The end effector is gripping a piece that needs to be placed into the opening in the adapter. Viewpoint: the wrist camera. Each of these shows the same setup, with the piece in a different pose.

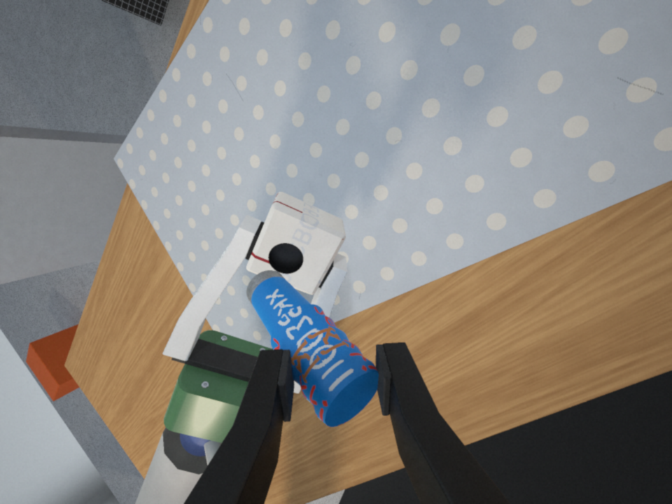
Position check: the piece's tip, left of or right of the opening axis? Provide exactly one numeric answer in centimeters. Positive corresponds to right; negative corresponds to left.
-0.70

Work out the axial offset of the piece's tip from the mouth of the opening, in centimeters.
2.61 cm

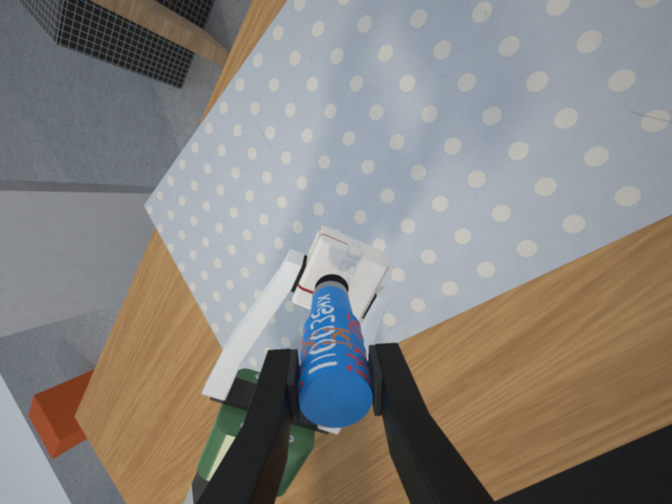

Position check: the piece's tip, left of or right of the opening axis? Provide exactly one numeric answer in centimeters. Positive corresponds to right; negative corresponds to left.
-0.10

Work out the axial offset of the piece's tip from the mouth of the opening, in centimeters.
1.19 cm

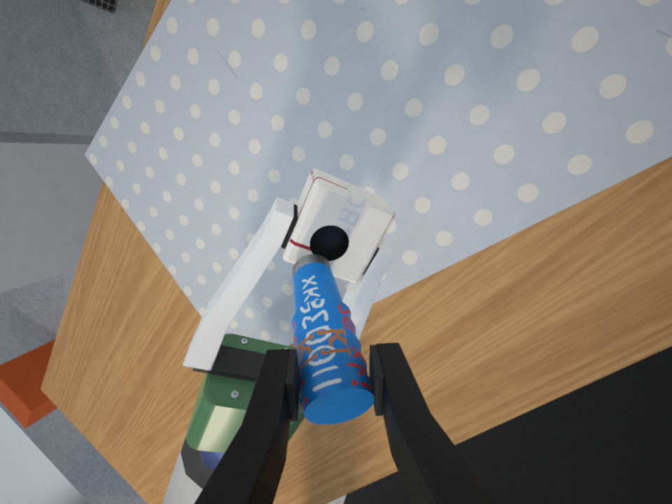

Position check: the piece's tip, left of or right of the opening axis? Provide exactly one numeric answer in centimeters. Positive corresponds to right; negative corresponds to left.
-1.17

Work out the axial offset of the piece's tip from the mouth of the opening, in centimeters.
0.18 cm

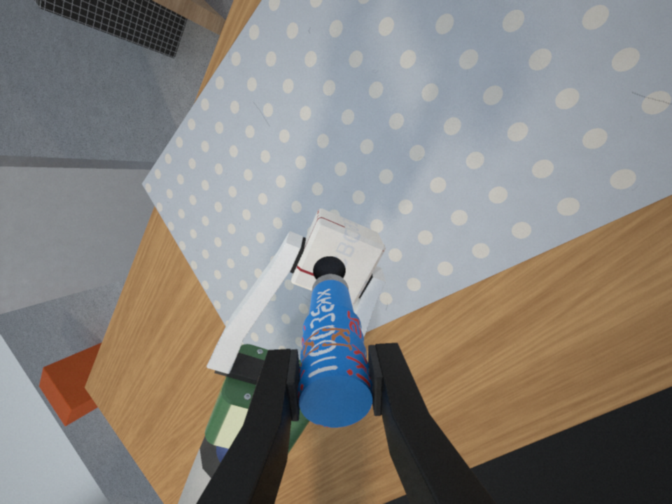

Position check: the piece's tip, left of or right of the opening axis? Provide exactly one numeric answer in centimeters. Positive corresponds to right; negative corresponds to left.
0.00

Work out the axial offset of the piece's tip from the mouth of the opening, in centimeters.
2.17 cm

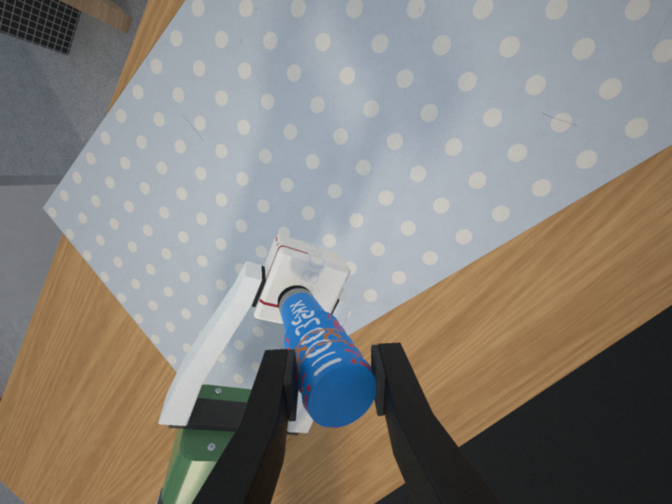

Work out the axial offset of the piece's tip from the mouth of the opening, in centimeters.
1.01 cm

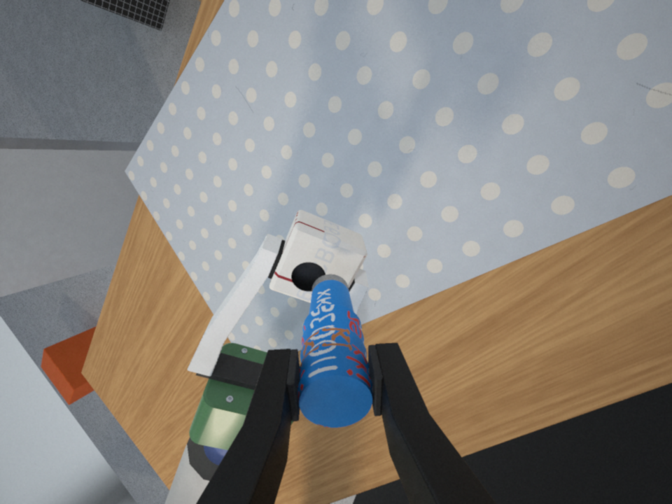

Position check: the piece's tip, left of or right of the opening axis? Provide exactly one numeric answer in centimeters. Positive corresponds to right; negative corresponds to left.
1.21

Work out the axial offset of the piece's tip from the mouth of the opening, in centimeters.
1.35 cm

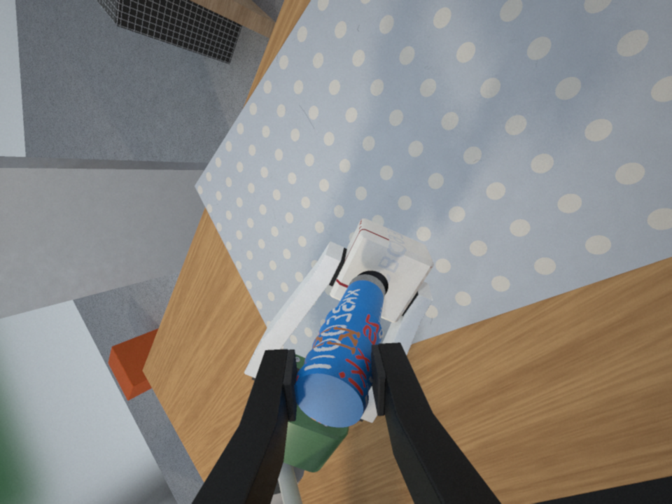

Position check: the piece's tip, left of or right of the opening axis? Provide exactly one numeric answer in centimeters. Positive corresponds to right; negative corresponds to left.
-0.20

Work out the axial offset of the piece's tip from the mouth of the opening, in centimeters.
0.97 cm

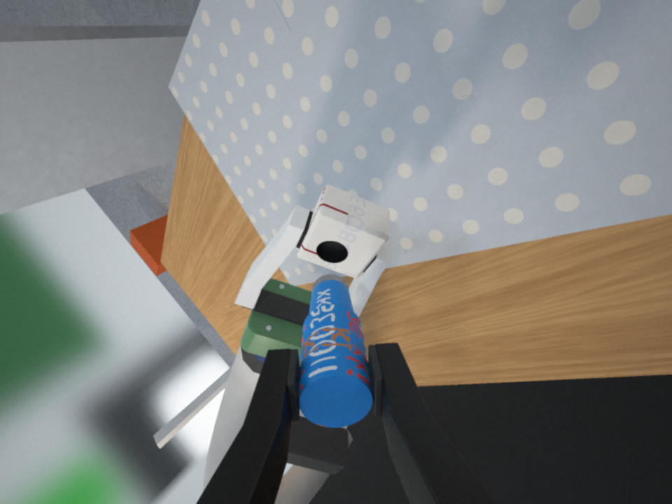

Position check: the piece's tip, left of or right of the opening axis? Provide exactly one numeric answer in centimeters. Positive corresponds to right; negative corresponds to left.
0.27

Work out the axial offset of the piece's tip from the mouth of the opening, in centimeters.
3.09 cm
